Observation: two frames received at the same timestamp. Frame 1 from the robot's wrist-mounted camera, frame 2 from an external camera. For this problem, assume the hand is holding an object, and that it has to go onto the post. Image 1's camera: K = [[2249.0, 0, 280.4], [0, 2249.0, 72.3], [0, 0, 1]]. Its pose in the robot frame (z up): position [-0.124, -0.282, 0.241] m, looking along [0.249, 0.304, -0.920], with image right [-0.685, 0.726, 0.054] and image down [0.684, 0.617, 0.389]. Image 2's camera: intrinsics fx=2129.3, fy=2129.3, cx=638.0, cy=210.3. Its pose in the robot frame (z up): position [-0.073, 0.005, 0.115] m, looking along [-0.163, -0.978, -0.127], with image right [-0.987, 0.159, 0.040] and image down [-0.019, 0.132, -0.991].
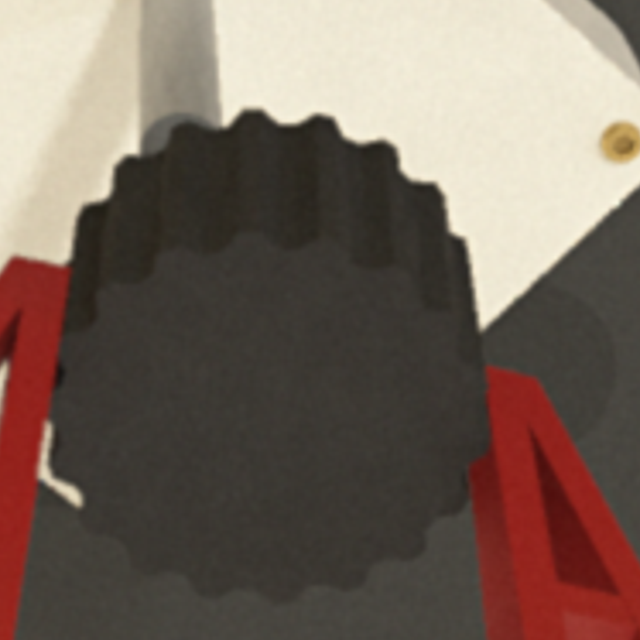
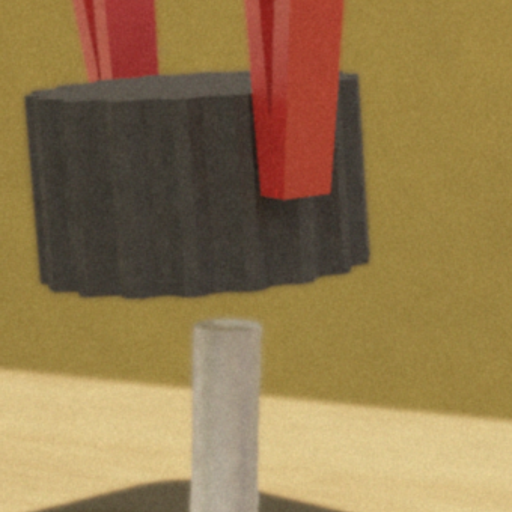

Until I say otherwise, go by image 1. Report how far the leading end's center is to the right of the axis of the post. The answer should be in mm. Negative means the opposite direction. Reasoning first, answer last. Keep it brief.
Leading end at (267, 288), post at (181, 152)
Gap along the axis ≈ 8.0 mm
Pushed straight on, it lands at (262, 243)
Its miss has a component of 74.5 px right
Scale that way ≈ 11.89 px/mm
Offset = 74.5 / 11.89 = 6.3 mm
Answer: 6.3

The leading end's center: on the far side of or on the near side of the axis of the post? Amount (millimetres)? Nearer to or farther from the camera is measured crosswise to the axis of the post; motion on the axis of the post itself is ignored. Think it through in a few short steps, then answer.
Image 1: leading end at (267, 288), post at (181, 152)
Image 2: leading end at (208, 268), post at (227, 325)
Let g be the gap along the axis, d the offset away from image 1's camera, and s the offset to the right in image 1
s ≈ 6.3 mm
In image 1 it looks 11.4 mm out along the axis: 0.42 g + 0.91 d - 0.04 s = 11.4
In image 2 it looks 5.8 mm out along the axis: 0.98 g - 0.13 d - 0.13 s = 5.8
Solving: g = 8.0 mm, d = 9.1 mm
Answer: far side, 9.1 mm

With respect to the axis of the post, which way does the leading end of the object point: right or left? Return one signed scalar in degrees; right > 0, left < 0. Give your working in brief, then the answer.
Leading end at (267, 288)
10 mm back along its center line: (266, 357)
If it were straight, that would be at (273, 350)
The difference has a component of 7.4 px left
At about 12.87 px/mm, that's 7.4 / 12.87 = 0.6 mm
Its tail end leans asin(0.6 / 10) = 3° that way, so its leading end points right
Answer: 3

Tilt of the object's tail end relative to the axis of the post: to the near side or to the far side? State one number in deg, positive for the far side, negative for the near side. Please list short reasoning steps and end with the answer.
If it were straight, the object would be seen about 29° from end-on
It's seen about 32° from end-on
Its tail end leans 32 - 29 = 3° to the far side, so its leading end points to the near side
Answer: 3
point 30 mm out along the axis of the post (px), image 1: (187, 330)
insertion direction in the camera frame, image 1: [-0.05, -0.39, 0.92]
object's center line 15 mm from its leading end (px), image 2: (197, 123)
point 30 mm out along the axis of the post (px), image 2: (231, 49)
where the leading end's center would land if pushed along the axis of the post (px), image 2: (206, 344)

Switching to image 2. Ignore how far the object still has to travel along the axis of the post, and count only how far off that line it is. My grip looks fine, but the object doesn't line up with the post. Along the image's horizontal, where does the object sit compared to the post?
To the left of it.

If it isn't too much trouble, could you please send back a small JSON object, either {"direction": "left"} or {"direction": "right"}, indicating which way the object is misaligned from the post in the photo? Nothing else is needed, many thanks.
{"direction": "left"}
